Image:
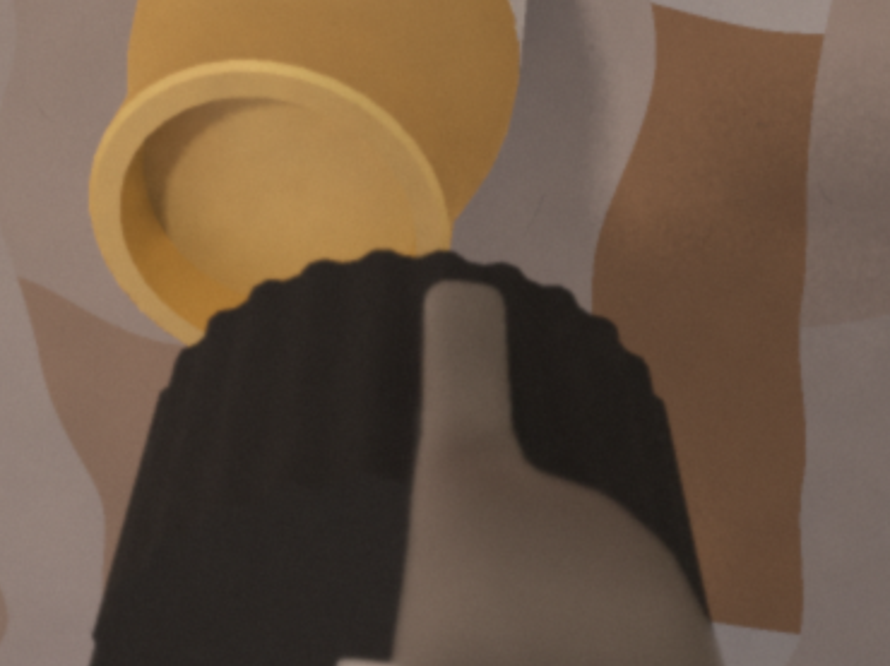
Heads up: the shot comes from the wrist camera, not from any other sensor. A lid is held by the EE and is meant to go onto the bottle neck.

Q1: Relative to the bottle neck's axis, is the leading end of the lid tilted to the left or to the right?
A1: left
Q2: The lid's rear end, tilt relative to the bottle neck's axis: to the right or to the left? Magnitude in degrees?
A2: right, 4°
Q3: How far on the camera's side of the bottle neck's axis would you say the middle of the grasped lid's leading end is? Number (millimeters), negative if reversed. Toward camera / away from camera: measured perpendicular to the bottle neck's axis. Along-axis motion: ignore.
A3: 7.1
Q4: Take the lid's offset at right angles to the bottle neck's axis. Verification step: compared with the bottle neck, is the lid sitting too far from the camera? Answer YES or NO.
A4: NO
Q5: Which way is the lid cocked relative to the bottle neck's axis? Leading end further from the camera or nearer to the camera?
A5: further
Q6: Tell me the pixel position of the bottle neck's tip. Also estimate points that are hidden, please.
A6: (267, 234)
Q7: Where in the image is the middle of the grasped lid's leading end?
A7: (411, 467)
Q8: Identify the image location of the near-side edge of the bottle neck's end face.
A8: (299, 78)
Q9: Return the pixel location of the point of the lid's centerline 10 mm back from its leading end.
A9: (409, 535)
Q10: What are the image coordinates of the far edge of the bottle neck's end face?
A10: (241, 365)
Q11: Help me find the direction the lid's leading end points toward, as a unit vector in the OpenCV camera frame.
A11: [0.01, -0.62, 0.78]
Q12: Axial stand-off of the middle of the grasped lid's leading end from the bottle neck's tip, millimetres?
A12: 45.2 mm
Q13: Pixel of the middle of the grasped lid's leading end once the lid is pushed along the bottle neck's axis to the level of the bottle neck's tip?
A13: (447, 236)
